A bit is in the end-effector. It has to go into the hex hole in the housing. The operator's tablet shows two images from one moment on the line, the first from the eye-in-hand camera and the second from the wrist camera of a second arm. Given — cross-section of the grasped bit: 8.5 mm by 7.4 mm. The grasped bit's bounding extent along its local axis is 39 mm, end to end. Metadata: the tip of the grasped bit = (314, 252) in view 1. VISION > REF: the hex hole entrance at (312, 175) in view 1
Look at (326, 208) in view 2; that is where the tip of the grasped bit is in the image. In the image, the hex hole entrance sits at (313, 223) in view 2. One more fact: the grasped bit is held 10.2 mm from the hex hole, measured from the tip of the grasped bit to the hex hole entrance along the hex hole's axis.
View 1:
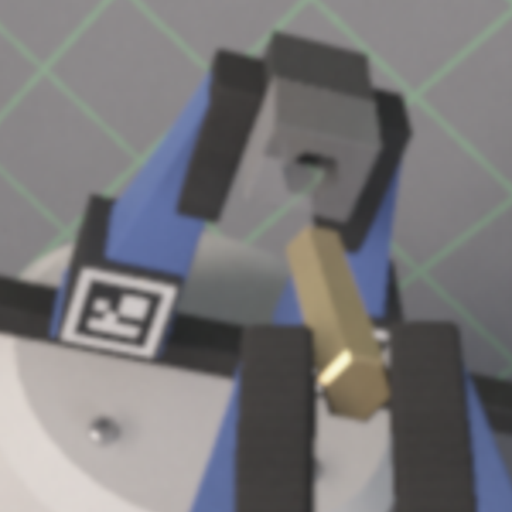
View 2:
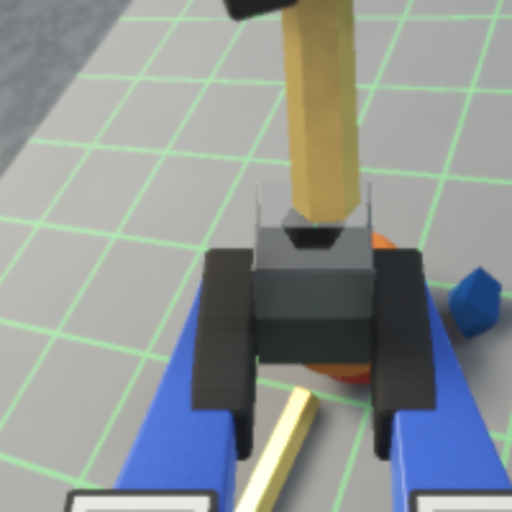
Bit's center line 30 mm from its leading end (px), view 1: (345, 351)
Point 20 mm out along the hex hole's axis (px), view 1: (318, 276)
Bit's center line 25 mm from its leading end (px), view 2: (317, 20)
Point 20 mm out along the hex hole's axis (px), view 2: (313, 125)
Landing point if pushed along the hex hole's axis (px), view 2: (326, 255)
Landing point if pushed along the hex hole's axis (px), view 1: (311, 202)
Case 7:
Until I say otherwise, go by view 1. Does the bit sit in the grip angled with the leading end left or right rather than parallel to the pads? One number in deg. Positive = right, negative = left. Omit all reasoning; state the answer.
-8
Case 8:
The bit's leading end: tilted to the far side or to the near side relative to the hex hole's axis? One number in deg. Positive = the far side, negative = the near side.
22
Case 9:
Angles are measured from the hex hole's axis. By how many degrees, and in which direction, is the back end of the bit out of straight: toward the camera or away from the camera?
22°, toward the camera
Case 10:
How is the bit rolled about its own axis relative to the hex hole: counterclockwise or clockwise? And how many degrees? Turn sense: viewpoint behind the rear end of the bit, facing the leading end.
Counterclockwise, 2°
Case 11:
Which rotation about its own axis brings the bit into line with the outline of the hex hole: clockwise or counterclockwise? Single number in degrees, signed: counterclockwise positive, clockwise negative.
-2
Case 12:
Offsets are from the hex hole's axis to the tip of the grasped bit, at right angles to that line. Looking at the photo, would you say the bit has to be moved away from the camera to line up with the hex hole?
No
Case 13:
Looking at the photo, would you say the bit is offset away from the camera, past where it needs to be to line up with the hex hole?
Yes
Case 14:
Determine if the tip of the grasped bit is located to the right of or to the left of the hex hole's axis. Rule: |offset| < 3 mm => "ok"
ok
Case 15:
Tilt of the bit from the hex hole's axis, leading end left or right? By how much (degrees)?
Left, 6°
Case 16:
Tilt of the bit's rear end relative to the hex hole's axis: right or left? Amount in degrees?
Right, 6°
